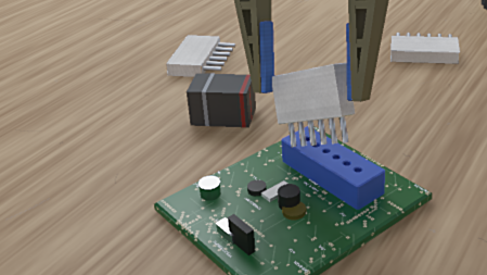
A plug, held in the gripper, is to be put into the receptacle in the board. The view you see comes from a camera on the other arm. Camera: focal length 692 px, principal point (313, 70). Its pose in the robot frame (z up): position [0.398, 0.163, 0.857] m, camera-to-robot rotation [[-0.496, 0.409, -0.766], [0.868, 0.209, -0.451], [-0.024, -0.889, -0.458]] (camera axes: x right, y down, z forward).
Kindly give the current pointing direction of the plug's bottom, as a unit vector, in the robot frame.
[0.35, 0.36, -0.86]
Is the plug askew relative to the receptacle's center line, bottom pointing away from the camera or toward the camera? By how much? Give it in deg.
toward, 29°
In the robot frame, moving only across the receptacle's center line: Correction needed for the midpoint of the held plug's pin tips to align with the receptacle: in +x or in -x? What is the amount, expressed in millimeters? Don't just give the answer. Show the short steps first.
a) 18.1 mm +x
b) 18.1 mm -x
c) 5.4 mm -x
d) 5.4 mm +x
Move right ≈ 4.0 mm, along [-0.49, 0.87, 0.00]
Move away from the camera ≈ 3.9 mm, along [-0.87, -0.49, 0.00]
x: 4.0 × -0.49 + 3.9 × -0.87 = -5.4 mm
Answer: c
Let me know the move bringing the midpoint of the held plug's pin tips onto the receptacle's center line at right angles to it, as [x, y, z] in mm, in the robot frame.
[-5.4, 1.6, 0.0]
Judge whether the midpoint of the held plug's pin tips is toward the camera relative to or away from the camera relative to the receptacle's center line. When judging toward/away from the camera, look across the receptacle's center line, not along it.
toward
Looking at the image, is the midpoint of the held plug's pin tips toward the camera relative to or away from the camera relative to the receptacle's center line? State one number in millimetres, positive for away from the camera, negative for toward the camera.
-3.9
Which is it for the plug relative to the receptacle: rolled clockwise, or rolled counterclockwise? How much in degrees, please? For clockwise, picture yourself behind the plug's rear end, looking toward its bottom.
counterclockwise, 3°
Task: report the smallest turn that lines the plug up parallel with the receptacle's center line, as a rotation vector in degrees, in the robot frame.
[-21, 21, 0]
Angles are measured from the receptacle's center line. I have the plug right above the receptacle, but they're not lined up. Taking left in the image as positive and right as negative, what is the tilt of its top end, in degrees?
8°
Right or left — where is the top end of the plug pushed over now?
It is pushed over to the left.
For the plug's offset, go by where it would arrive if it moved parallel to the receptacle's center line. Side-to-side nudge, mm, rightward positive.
4.0 mm
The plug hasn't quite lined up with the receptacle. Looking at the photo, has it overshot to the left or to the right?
It has overshot to the left.
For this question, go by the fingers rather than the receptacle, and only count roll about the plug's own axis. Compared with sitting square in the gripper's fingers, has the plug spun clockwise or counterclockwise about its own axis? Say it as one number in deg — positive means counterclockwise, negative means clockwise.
-12
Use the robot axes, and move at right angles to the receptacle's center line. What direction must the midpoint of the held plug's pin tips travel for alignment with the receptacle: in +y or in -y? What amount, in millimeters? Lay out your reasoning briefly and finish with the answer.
Move right ≈ 4.0 mm, along [-0.49, 0.87, 0.00]
Move away from the camera ≈ 3.9 mm, along [-0.87, -0.49, 0.00]
y: 4.0 × 0.87 + 3.9 × -0.49 = 1.6 mm
Answer: +y, 1.6 mm
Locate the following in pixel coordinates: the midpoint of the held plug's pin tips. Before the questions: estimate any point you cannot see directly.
(319, 144)
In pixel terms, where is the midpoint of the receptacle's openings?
(331, 153)
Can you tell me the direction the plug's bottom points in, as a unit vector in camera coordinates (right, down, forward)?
[0.15, 0.99, -0.04]
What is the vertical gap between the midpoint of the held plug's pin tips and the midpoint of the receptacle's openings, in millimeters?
6.3 mm
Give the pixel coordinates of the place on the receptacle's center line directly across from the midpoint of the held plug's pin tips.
(330, 137)
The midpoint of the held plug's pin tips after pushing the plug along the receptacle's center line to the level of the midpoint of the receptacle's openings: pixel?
(319, 160)
